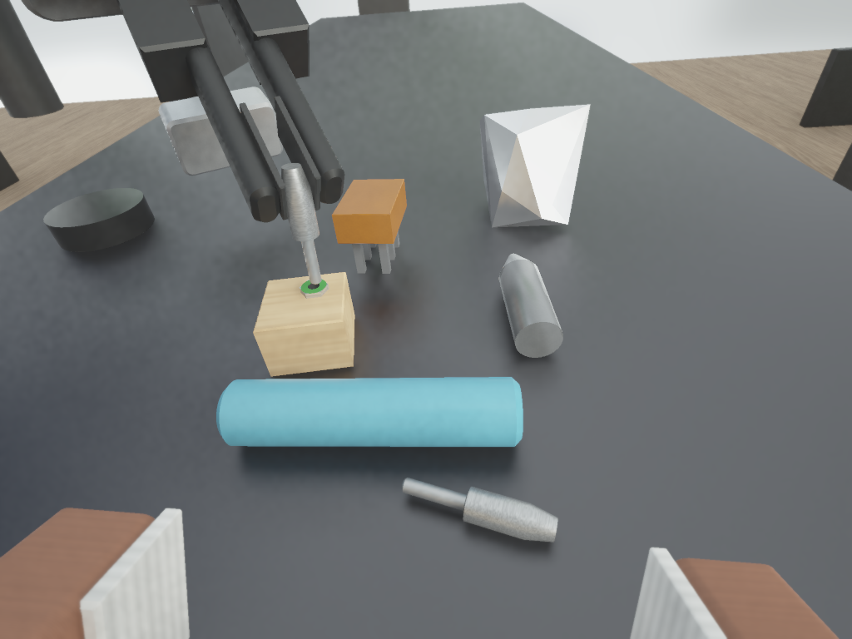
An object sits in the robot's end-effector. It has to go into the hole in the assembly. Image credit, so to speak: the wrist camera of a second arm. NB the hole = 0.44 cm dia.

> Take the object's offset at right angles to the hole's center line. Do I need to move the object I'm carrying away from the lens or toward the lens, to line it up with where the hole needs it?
I need to move it away from the lens.
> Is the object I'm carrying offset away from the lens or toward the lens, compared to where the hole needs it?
It's offset toward the lens.
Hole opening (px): (313, 286)
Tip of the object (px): (316, 282)
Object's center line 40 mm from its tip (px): (291, 166)
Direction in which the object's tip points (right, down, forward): [0.03, 0.79, 0.61]
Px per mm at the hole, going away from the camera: 1.5
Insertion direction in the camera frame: [0.07, 0.77, 0.63]
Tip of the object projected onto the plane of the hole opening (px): (319, 295)
